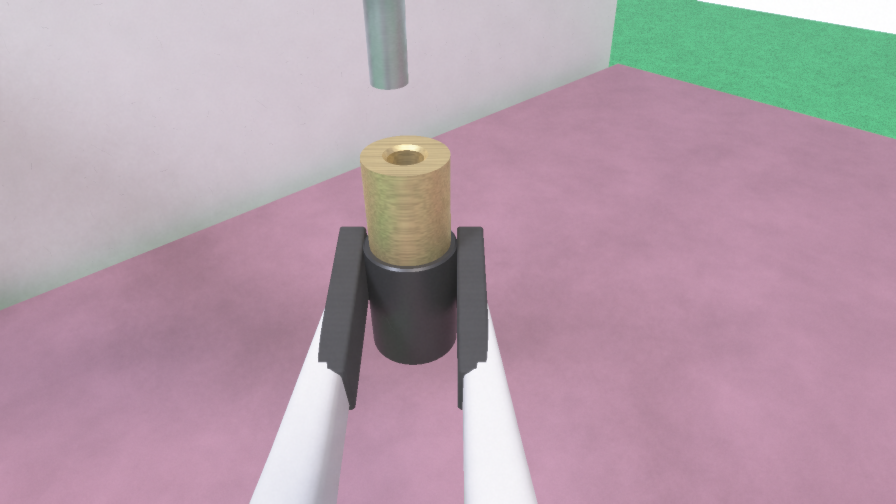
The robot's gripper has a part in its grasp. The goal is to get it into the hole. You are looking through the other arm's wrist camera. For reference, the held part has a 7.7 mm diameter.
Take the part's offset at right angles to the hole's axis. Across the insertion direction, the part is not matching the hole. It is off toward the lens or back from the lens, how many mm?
Back from the lens, 2.8 mm.
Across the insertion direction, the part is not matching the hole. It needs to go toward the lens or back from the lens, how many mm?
Toward the lens, 2.8 mm.
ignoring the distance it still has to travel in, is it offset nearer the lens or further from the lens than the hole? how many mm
further from the lens, 2.8 mm
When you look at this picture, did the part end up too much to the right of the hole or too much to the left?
left
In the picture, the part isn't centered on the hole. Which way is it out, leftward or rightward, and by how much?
Leftward, 2.3 mm
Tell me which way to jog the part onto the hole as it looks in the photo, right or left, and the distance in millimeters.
Right, 2.3 millimeters
